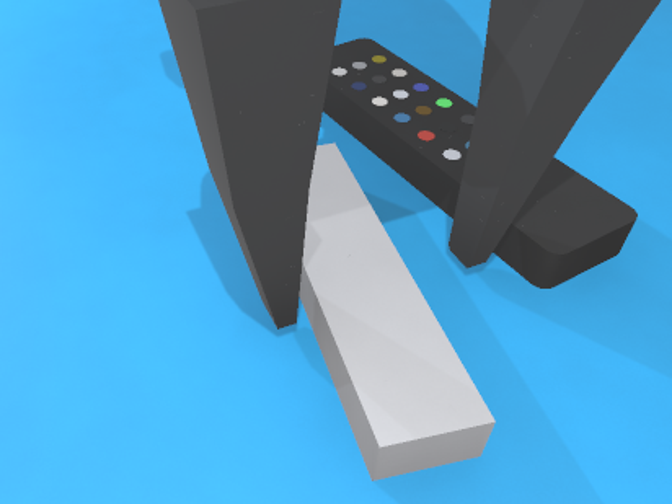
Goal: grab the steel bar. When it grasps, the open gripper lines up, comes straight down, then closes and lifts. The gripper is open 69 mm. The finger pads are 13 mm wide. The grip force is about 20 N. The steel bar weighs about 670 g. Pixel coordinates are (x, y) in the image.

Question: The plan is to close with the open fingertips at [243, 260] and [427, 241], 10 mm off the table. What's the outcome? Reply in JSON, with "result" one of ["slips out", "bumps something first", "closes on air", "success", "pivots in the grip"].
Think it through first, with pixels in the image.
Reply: Way in: clear.
The fingers overlap it by 8 mm from their tips.
Width at the pads: 34 mm
Once gripped, the pads press on it about 5° from head-on.
Weight: about 670 g
Center of mass: [349, 279], 14 mm horizontally from the middle of where it's gripped
The pads can hold that.
Answer: {"result": "success"}
